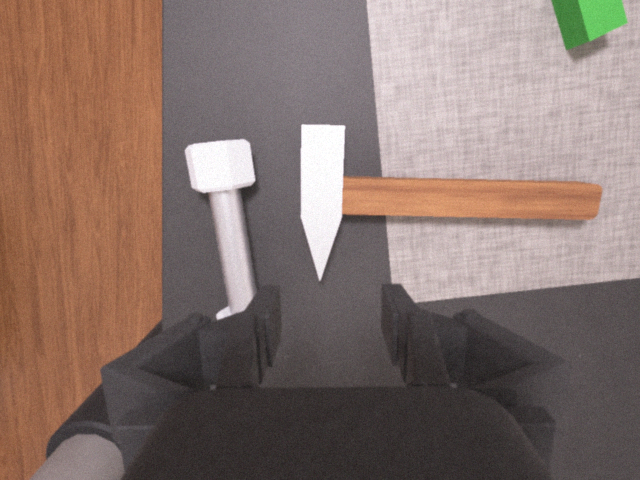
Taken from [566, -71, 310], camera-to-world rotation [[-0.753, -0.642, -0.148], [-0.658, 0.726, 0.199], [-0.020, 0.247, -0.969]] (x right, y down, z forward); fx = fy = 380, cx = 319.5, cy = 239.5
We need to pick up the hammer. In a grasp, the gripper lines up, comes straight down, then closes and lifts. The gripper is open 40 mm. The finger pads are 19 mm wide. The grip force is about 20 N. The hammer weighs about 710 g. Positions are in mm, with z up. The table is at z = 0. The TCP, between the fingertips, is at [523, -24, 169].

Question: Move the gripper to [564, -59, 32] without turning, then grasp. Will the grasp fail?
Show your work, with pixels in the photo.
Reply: Open fingertips: [290, 158] and [346, 156]
Their height above the table: 32 mm
Way in: clear.
Between the pads: nothing. They close 2 mm short of it.
Answer: Yes.
